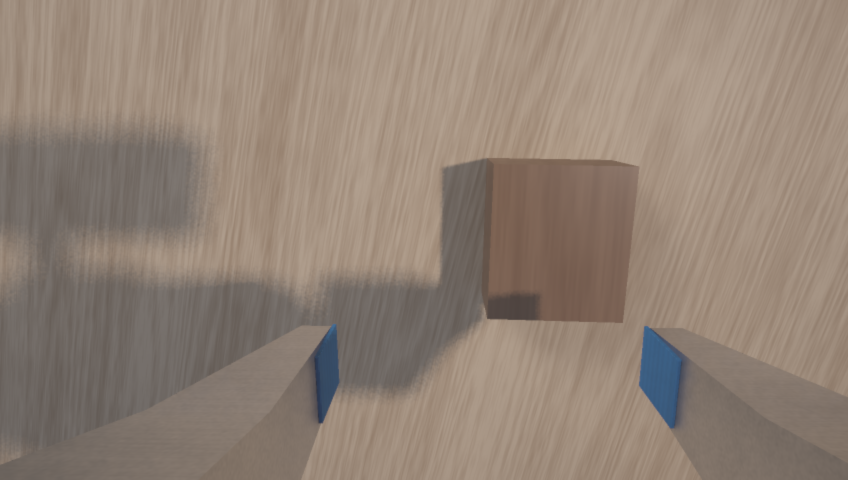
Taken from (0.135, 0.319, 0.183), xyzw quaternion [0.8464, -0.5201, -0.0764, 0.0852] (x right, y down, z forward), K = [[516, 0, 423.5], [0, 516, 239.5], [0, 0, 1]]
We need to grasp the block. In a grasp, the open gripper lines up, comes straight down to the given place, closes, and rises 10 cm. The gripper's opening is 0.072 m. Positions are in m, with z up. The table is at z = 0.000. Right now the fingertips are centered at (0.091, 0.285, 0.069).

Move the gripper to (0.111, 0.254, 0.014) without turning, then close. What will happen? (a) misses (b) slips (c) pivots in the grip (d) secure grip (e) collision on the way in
d

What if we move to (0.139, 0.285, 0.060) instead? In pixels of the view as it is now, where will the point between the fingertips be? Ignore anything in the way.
(581, 171)

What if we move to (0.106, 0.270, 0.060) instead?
(566, 315)

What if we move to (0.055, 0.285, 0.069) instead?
(420, 471)

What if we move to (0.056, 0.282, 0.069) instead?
(434, 474)
